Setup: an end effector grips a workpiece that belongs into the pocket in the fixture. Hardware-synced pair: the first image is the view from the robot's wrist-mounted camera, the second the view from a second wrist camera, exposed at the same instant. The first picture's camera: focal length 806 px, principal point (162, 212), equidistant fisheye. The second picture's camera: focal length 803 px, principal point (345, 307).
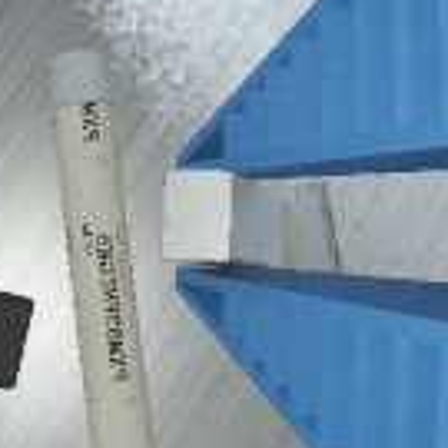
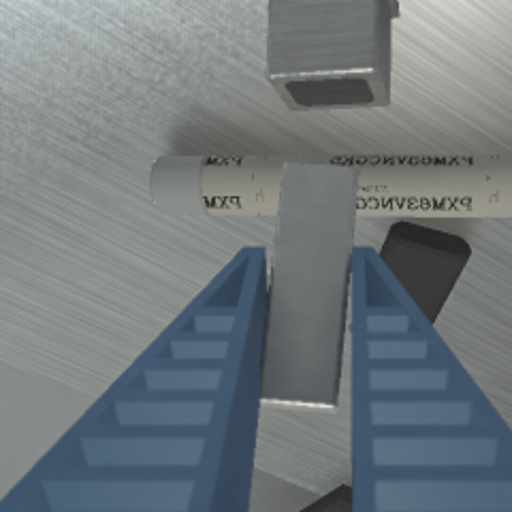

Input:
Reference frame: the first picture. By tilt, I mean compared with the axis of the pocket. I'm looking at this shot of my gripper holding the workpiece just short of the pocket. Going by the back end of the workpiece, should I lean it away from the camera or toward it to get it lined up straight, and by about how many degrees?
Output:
Away from the camera, 7°

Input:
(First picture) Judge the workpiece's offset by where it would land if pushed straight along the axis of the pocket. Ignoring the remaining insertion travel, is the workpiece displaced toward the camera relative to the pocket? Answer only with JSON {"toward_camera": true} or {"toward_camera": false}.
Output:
{"toward_camera": true}

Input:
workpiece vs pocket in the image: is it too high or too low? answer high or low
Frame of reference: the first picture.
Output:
high

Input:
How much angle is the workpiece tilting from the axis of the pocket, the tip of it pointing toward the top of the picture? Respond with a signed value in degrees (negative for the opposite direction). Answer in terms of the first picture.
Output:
-4

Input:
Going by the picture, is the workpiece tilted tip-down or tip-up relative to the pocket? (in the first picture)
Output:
tip-down

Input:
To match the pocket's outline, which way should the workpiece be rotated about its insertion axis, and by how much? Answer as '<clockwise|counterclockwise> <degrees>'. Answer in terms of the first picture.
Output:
counterclockwise 11
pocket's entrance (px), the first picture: (264, 238)
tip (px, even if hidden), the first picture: (256, 233)
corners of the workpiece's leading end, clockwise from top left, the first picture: (232, 201), (281, 201), (280, 267), (230, 265)
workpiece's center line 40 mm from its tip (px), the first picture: (206, 217)
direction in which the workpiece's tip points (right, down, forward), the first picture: [0.31, 0.09, 0.95]
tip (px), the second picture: (321, 174)
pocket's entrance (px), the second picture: (330, 92)
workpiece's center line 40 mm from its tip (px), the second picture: (301, 377)
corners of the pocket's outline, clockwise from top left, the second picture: (281, 81), (365, 76), (376, 102), (298, 106)
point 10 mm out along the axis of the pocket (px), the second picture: (329, 140)
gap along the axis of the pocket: 18.0 mm
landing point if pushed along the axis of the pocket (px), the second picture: (324, 85)
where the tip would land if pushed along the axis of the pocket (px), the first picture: (280, 233)
